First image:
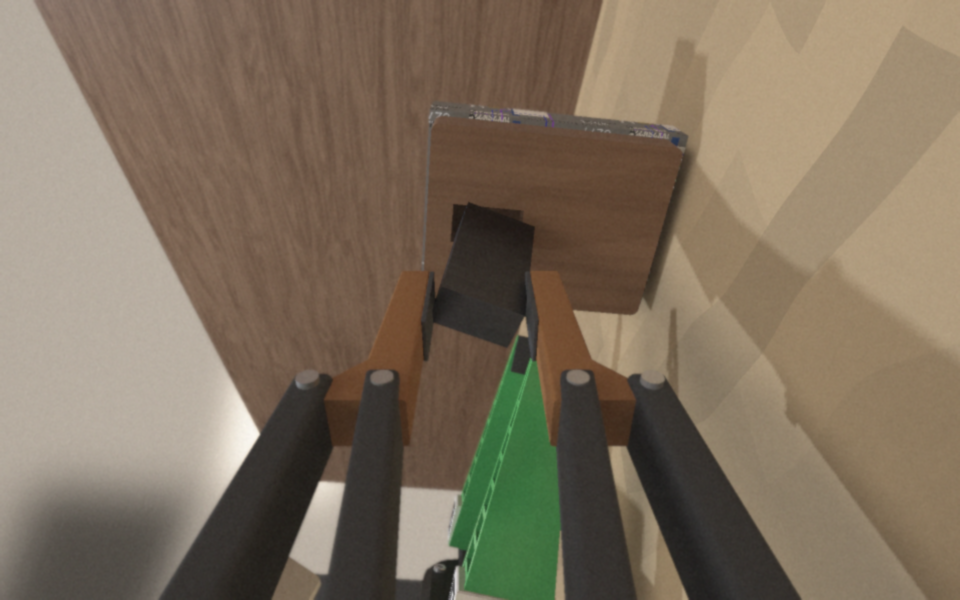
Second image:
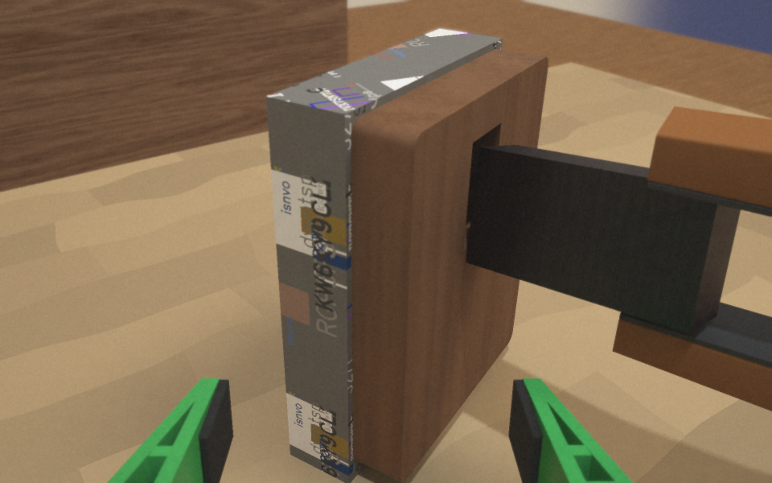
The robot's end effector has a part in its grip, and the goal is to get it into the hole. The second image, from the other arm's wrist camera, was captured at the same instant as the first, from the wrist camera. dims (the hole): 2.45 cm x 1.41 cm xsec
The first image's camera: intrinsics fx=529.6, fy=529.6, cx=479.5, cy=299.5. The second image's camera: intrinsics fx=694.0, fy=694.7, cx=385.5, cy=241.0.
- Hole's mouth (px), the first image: [486, 226]
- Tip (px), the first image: [494, 230]
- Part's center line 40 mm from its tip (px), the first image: [479, 304]
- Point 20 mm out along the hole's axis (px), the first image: [487, 249]
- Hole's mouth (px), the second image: [482, 187]
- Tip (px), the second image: [491, 202]
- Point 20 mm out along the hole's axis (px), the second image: [574, 210]
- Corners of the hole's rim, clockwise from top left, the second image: [472, 142], [501, 122], [490, 225], [463, 251]
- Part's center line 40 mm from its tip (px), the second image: [681, 248]
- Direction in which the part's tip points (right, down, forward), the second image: [-0.73, -0.24, 0.64]
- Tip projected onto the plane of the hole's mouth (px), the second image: [480, 200]
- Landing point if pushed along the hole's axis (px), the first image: [494, 227]
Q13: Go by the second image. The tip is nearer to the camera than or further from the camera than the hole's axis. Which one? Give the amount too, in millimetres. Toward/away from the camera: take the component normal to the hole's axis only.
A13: Further, 1.2 mm
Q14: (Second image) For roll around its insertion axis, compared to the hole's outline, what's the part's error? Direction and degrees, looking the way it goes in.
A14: Clockwise 14°
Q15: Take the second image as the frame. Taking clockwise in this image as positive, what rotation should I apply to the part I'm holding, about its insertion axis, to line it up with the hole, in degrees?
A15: -14°
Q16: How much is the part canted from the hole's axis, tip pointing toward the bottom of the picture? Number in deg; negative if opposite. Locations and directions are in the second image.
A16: 1
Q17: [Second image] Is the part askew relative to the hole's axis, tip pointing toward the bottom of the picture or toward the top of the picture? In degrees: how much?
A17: Down, 1 degree
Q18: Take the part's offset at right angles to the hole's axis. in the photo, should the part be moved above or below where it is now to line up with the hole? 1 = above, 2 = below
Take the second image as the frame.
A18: 1
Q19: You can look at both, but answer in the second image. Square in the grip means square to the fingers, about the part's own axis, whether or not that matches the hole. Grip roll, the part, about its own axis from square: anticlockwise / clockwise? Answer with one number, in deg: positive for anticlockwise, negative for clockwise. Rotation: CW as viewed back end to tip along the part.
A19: -19
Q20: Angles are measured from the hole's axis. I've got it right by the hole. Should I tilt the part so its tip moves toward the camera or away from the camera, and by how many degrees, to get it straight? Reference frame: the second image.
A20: Tip toward the camera, 13°
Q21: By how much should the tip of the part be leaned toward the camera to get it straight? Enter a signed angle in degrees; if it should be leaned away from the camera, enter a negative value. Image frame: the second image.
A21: 13°
